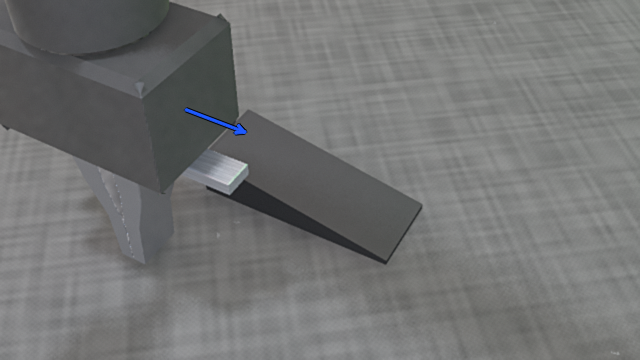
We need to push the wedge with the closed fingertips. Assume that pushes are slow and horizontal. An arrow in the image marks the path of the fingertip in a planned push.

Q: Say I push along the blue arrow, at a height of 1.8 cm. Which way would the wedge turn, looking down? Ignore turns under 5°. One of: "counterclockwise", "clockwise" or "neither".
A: neither
